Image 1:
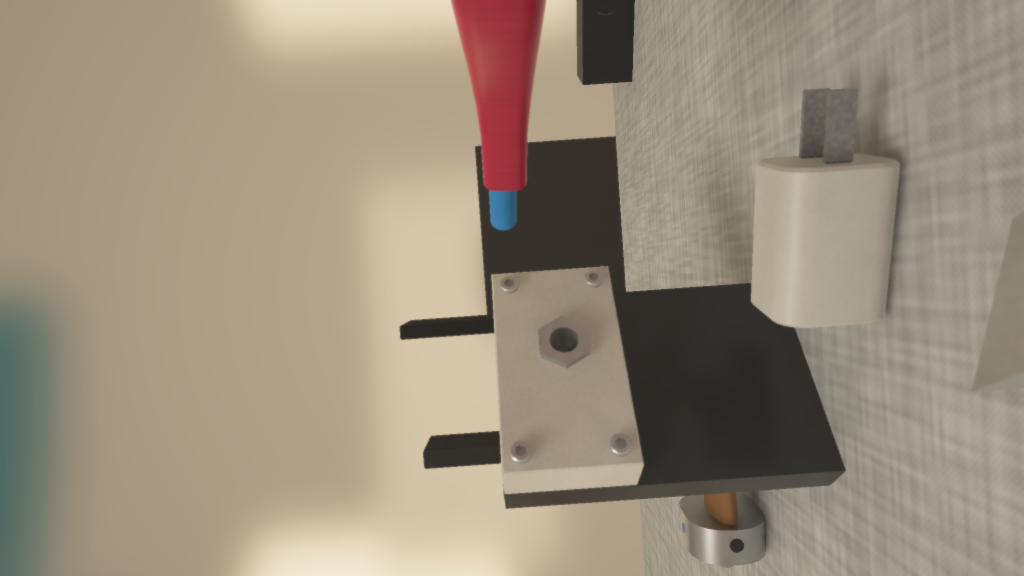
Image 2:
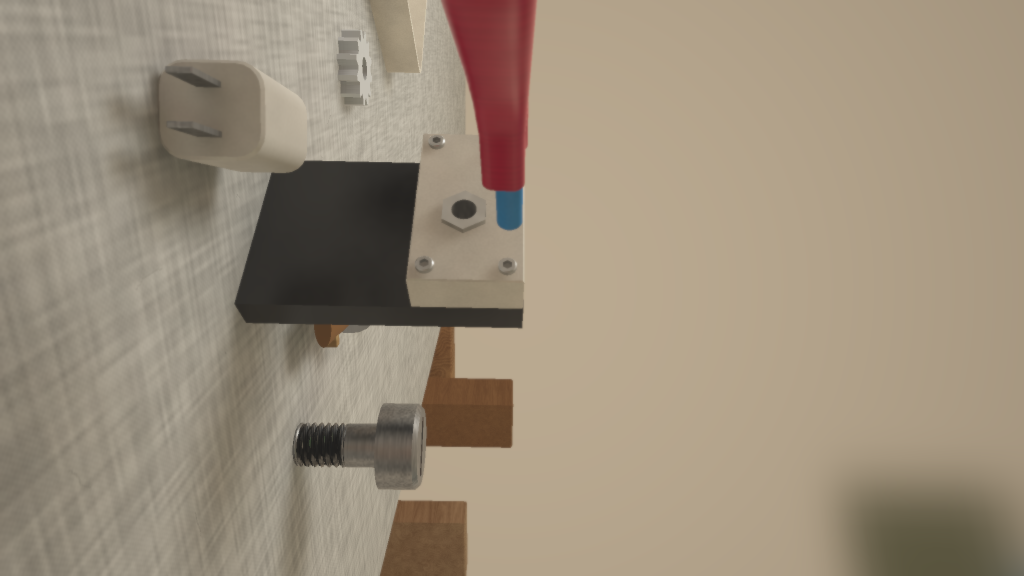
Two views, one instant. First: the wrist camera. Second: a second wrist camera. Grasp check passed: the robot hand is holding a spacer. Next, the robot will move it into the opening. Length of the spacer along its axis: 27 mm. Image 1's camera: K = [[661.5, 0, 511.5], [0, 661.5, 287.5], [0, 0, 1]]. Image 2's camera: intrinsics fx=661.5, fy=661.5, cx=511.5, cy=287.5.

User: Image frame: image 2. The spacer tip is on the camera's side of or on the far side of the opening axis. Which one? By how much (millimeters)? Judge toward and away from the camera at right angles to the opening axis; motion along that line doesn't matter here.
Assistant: Camera's side, 26.3 mm
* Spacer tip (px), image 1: (503, 220)
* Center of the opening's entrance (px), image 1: (564, 339)
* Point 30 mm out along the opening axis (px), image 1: (567, 280)
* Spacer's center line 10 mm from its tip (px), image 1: (502, 196)
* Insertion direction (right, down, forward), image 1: [0.04, 0.57, 0.82]
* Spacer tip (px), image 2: (509, 220)
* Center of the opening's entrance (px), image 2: (463, 209)
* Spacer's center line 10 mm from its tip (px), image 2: (509, 196)
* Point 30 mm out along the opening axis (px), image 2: (459, 144)
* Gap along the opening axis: 26.0 mm
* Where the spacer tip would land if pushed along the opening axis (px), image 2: (508, 272)
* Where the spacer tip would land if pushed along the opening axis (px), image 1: (507, 274)
